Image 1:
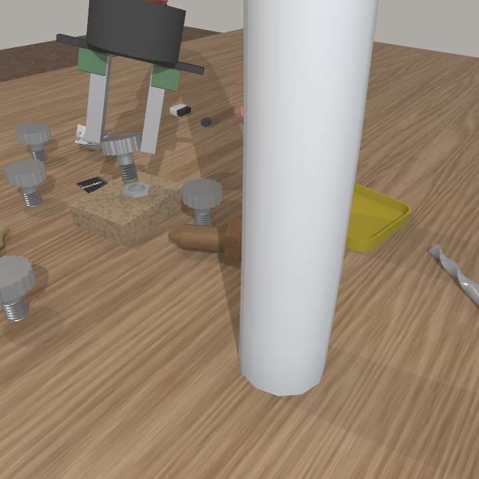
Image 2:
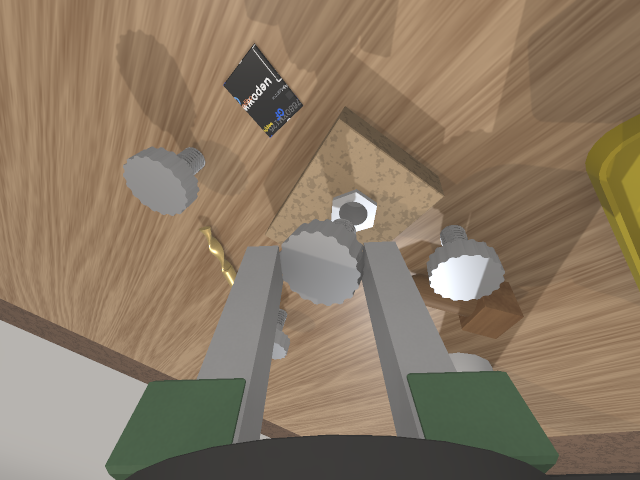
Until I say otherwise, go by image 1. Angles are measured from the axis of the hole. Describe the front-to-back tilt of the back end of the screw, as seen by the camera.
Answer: Leaning away from the camera
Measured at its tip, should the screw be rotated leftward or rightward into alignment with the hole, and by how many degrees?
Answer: Leftward, 6°
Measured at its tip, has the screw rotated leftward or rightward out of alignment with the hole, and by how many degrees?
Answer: Rightward, 6°
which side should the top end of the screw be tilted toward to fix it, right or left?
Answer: right
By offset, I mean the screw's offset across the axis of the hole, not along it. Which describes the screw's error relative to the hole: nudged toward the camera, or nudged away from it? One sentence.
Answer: It's nudged toward the camera.
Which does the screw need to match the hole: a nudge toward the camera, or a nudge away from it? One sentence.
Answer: It needs a nudge away from the camera.
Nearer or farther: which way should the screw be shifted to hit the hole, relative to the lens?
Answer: Farther
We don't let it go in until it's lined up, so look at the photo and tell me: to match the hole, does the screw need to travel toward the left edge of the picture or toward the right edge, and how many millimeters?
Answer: Toward the right edge, 5.2 mm
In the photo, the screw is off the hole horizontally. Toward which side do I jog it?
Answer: The right side
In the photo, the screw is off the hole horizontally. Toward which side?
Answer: The left side
